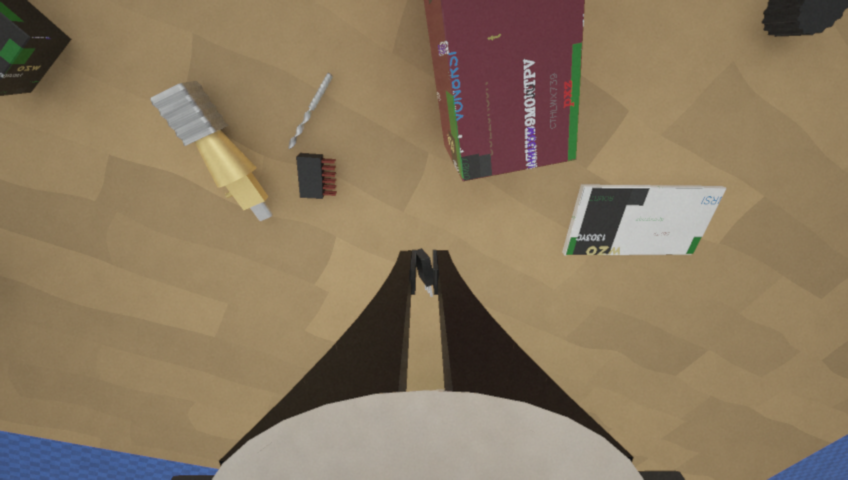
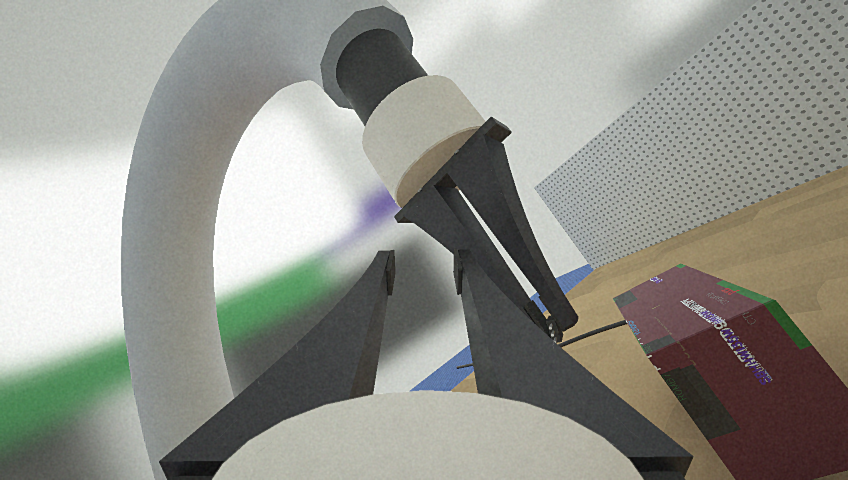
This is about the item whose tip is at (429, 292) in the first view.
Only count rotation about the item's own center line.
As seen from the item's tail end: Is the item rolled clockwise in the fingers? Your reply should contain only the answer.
No

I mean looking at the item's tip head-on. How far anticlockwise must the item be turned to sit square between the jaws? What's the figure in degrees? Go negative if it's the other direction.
+19.9

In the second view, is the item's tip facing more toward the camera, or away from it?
Toward

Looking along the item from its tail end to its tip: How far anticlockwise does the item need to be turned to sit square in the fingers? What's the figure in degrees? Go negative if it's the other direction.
-19.9
